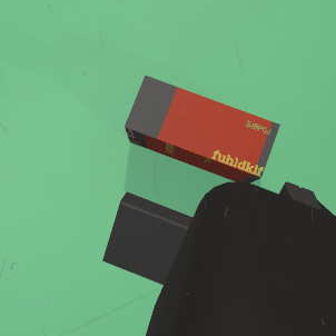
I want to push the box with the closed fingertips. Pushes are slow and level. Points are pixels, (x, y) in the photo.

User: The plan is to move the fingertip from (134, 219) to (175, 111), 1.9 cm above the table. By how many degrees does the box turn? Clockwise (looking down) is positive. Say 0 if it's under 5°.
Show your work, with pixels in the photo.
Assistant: In the photo, it goes mostly up.
The center of mass is at (198, 134).
The push's line passes left of the center of mass.
Pushing up, left of the center of mass, turns it clockwise.
Answer: 31
